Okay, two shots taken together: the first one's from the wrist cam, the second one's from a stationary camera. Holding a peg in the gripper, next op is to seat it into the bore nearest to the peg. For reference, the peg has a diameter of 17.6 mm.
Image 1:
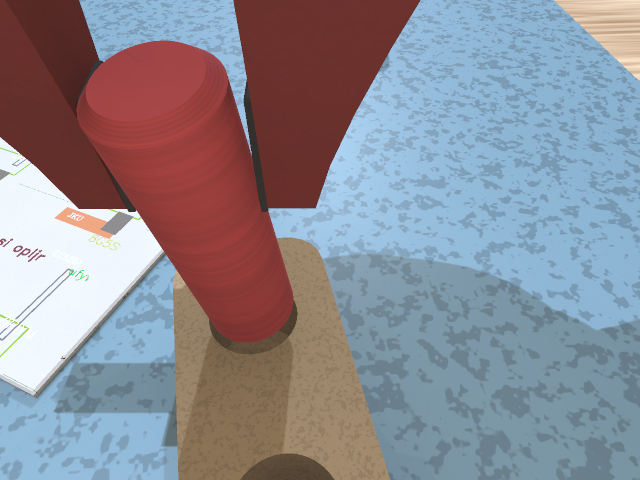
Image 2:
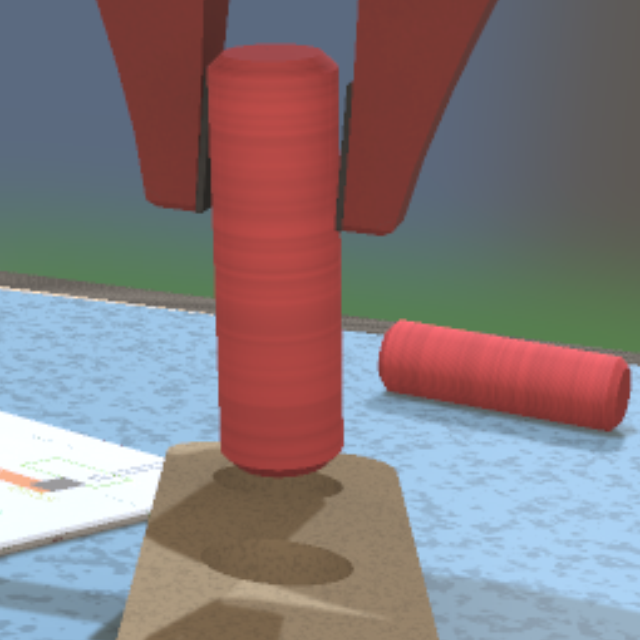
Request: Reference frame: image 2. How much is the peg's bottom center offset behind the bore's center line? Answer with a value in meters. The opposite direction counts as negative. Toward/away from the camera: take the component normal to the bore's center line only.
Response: -0.0002
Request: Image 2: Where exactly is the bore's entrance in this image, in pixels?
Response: (278, 481)
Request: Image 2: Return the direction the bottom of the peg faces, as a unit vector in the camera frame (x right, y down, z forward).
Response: [0.00, 0.96, 0.30]
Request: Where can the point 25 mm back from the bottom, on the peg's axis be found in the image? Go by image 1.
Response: (222, 241)
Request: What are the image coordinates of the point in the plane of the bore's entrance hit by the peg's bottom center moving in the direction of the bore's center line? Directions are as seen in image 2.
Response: (280, 481)
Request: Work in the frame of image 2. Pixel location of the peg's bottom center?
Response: (282, 458)
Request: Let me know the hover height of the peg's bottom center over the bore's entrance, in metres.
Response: 0.0034 m
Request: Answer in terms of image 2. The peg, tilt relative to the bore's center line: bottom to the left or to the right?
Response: right
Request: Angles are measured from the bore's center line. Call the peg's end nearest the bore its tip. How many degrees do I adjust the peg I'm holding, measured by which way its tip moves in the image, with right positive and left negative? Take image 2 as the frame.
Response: -7°
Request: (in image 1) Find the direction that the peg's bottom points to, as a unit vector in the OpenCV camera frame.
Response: [0.09, 0.55, 0.83]
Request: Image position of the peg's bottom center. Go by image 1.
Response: (253, 306)
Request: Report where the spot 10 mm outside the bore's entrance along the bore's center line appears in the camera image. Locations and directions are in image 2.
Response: (285, 413)
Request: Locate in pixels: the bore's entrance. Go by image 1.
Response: (253, 315)
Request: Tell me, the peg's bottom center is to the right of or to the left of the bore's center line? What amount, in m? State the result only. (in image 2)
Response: right, 0.0003 m
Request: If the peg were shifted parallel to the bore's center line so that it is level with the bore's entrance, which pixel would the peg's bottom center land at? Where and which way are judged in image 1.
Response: (254, 315)
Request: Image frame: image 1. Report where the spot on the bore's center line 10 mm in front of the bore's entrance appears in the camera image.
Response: (248, 286)
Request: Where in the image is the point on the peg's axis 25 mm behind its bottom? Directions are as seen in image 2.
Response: (278, 292)
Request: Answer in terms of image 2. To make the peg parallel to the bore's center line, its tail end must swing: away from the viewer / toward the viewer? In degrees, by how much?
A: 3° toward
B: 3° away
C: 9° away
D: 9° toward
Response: C
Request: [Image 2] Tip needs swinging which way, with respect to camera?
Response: Toward the camera.
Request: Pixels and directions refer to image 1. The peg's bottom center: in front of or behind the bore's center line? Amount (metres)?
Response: in front, 0.0002 m
